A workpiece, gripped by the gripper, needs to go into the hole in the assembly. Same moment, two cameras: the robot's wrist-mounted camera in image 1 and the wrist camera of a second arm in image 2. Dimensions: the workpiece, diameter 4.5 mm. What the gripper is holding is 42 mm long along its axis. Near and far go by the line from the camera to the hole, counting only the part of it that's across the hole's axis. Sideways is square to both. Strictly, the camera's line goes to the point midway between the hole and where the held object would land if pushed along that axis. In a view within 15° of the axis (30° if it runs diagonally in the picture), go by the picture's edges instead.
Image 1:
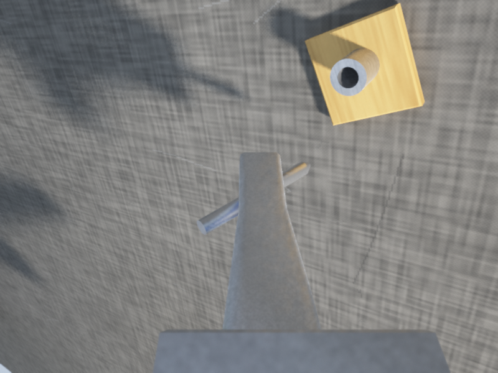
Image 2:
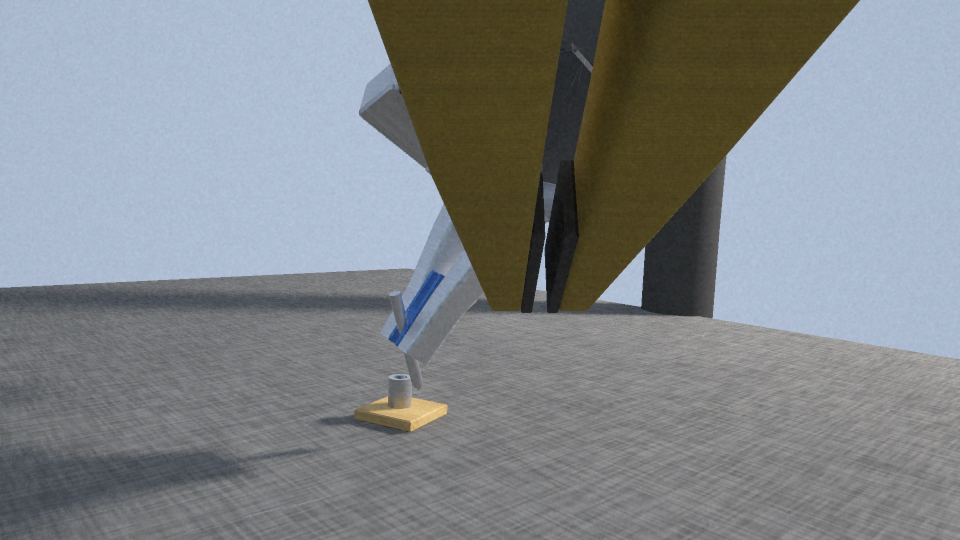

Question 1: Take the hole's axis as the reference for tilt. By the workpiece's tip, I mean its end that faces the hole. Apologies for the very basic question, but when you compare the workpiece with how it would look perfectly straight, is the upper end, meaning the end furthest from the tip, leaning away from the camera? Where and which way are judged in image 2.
No

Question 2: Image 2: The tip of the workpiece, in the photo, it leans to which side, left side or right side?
right

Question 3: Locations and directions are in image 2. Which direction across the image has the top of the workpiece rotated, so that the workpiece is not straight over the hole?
Left

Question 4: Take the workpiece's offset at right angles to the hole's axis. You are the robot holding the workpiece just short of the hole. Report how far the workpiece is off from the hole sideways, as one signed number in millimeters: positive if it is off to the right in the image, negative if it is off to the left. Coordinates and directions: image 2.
+7.8 mm

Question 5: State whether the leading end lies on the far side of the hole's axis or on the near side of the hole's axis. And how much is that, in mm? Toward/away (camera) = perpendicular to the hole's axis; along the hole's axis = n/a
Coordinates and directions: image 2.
near side, 28.7 mm
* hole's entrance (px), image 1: [347, 77]
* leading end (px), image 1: [309, 164]
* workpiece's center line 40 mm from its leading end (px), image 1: [206, 224]
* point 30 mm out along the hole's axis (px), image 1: [302, 116]
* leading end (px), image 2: [418, 388]
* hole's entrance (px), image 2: [400, 377]
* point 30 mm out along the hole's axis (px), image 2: [402, 309]
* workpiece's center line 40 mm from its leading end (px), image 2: [395, 297]
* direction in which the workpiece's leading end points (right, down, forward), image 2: [0.18, 0.92, 0.36]
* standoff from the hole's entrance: 3.0 mm
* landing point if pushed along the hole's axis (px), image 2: [418, 396]
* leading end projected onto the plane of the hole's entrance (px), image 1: [312, 160]

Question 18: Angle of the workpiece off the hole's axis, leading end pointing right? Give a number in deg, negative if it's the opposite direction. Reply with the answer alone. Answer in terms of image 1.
12.8

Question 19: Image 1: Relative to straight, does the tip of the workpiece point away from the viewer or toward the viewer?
toward

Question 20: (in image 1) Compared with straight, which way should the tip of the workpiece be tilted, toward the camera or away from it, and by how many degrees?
Away from the camera, 15.5°
